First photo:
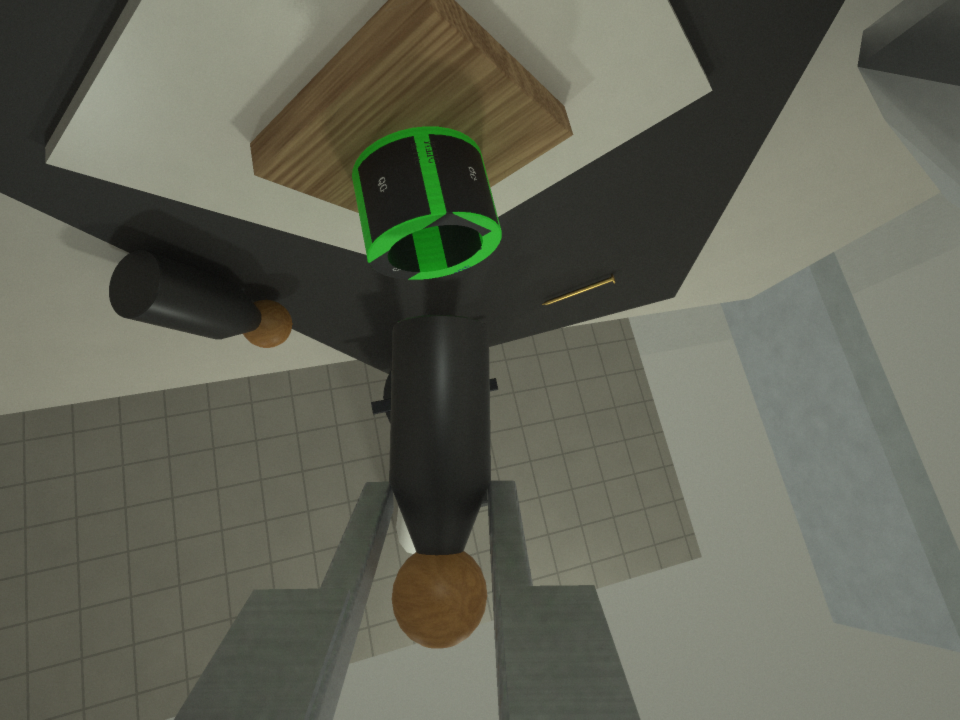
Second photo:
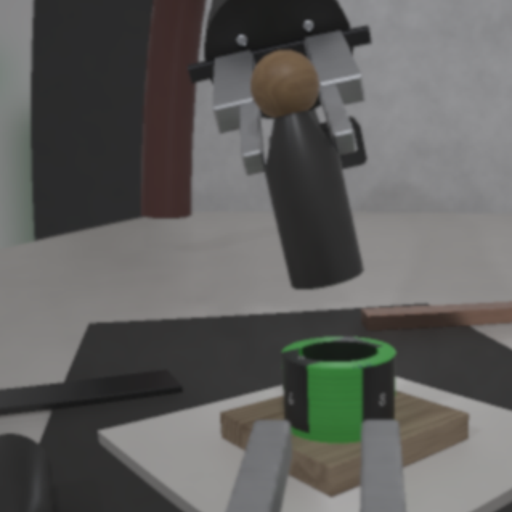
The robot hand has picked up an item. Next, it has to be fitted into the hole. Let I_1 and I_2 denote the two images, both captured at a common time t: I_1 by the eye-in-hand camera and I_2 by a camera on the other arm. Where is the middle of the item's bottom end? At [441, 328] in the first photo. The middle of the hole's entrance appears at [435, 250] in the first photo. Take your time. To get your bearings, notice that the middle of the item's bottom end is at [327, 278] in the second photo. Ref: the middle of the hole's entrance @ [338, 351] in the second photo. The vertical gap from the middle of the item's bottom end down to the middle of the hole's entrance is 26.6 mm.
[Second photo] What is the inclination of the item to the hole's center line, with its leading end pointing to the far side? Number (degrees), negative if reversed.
3
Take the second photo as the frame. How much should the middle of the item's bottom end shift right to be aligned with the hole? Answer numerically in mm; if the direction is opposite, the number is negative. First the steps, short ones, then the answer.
Leading end at [327, 278], hole at [338, 351]
Gap along the axis ≈ 26.6 mm
Pushed straight in, it lands at [328, 348]
Its miss has a component of 9.7 px left
Scale that way ≈ 2.66 px/mm
Offset = 9.7 / 2.66 = 3.6 mm
So: 3.6
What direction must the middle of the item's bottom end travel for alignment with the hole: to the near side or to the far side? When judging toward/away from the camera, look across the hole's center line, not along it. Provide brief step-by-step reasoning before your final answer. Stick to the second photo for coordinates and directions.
The second photo: leading end at [327, 278], hole at [338, 351]
The first photo: leading end at [441, 328], hole at [435, 250]
Let g be the gap along the axis, d the offset away from the second photo's camera, and s the offset to the right in the second photo
s ≈ -3.6 mm
In the second photo it looks 26.7 mm out along the axis: 0.96 g + 0.27 d = 26.7
In the first photo it looks 21.9 mm out along the axis: 0.9 g - 0.44 d + 0.03 s = 21.9
Solving: g = 26.6 mm, d = 4.4 mm
So: Near side
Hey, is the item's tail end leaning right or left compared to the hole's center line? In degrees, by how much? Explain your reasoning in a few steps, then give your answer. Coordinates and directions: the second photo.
Leading end at [327, 278]
50 mm back along its center line: [297, 146]
If it were straight, that would be at [326, 142]
The difference has a component of 28.6 px left
At about 2.76 px/mm, that's 28.6 / 2.76 = 10.4 mm
Its tail end leans asin(10.4 / 50) = 12° that way, so its leading end points right
So: Left, 12 deg
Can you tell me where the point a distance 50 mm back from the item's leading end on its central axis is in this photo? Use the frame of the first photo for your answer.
[440, 505]
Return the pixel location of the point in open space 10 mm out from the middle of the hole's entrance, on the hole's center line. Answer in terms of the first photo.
[442, 279]
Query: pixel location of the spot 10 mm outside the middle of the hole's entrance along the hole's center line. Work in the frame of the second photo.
[338, 324]
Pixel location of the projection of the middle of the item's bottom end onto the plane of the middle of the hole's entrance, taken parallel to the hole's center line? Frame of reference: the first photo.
[423, 246]
